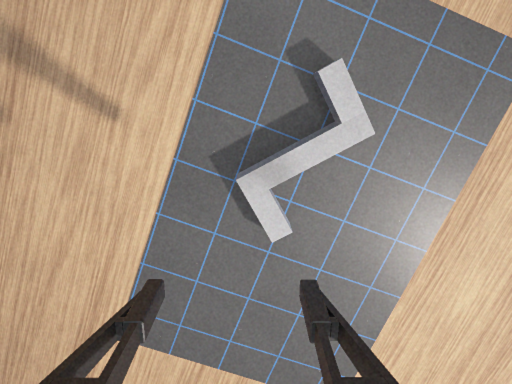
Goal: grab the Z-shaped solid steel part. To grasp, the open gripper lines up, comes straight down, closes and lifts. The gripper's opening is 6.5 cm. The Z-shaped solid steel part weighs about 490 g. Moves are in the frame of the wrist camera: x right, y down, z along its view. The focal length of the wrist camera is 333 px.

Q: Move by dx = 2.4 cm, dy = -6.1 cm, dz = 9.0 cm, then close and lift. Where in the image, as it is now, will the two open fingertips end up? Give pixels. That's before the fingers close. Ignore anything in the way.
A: [230, 172] and [316, 172]

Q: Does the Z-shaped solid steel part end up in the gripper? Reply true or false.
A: true

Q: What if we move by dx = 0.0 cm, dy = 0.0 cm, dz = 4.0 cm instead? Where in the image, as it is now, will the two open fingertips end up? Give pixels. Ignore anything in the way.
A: [182, 269] and [290, 269]

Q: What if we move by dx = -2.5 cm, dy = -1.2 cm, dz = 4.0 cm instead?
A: [141, 248] and [249, 248]
